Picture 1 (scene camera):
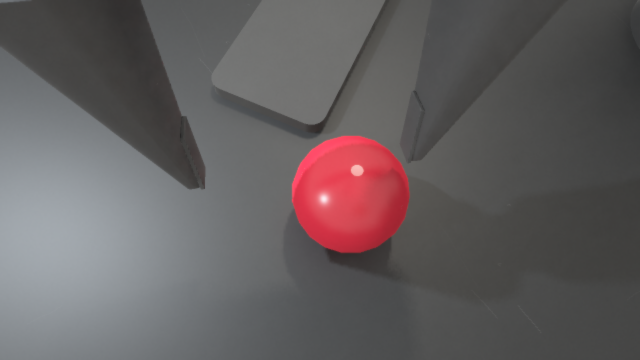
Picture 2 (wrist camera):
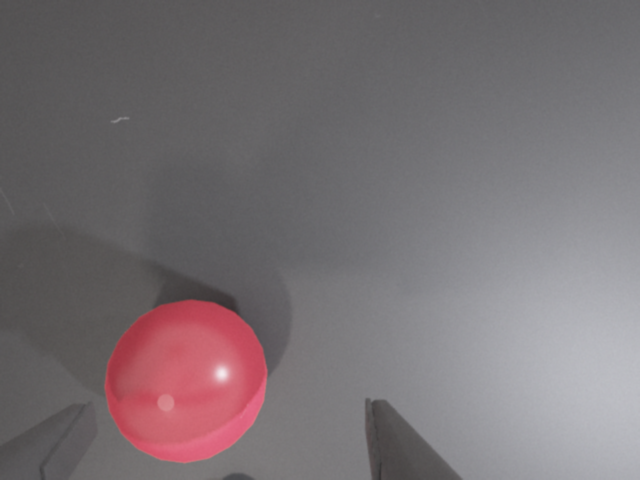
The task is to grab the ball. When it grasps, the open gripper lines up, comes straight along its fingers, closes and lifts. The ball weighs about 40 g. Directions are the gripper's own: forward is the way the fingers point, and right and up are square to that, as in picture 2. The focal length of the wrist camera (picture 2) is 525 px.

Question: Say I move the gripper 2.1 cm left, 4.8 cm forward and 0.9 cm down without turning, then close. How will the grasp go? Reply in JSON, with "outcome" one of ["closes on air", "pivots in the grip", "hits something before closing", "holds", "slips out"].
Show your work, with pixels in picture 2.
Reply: Open fingertips: (96, 359) and (296, 357)
Their height above the table: 0.8 cm
Way in: clear.
The fingers overlap it by 4.3 cm from their tips.
Width at the pads: 5.0 cm
Once gripped, the pads press on it head-on.
Weight: about 40 g
Center of mass: (188, 377)
The pads can hold that.
Answer: {"outcome": "holds"}

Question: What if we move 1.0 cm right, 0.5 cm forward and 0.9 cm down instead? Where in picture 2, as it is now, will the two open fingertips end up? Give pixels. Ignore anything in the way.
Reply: (143, 434) and (399, 431)

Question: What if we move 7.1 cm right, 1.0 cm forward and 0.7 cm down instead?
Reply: (360, 415) and (610, 412)

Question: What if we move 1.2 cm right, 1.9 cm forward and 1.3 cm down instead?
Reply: (166, 416) and (399, 412)

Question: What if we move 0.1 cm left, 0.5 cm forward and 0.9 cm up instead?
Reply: (97, 376) and (361, 372)

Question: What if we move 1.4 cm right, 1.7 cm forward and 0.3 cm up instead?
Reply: (164, 373) and (405, 369)

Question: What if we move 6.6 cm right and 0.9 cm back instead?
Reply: (344, 435) and (632, 431)
